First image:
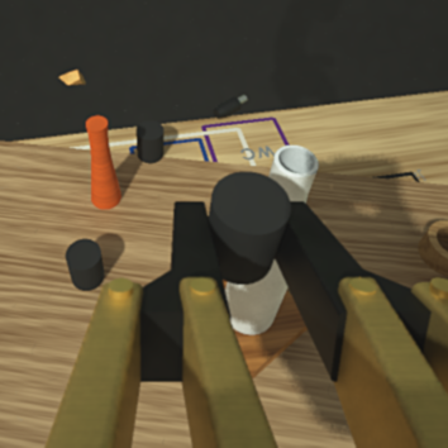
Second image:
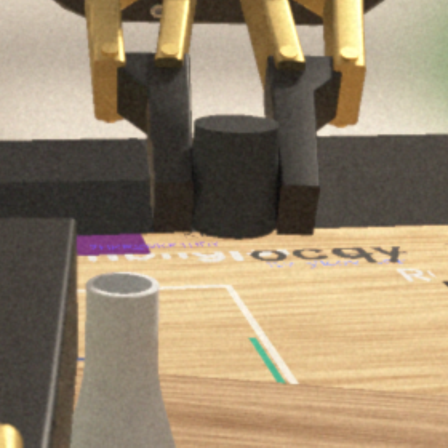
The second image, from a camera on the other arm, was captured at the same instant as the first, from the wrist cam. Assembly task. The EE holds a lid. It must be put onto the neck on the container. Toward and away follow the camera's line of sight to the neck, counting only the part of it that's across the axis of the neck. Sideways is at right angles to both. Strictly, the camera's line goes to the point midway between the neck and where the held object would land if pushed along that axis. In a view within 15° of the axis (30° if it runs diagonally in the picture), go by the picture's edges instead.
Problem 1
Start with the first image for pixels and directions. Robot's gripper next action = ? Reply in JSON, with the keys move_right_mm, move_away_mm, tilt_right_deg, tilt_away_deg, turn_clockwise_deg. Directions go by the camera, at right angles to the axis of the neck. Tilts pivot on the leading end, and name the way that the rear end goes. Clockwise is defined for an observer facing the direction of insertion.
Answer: {"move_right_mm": 8.9, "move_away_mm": 43.5, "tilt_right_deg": 0, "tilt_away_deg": 0, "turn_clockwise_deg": 0}
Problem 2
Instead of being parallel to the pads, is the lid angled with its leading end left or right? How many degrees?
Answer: 0°
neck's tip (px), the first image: (296, 160)
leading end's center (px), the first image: (238, 253)
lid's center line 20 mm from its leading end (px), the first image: (248, 211)
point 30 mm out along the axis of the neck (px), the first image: (318, 91)
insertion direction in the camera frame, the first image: [0.00, 0.70, 0.72]
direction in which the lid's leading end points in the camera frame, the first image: [0.00, 0.70, 0.71]
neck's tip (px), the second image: (122, 283)
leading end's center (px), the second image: (233, 227)
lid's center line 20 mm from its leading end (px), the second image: (235, 142)
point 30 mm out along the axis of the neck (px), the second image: (125, 137)
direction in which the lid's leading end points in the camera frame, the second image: [-0.02, 0.99, 0.17]
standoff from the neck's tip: 1.1 mm
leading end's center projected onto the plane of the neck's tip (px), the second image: (233, 231)
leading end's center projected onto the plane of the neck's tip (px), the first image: (237, 255)
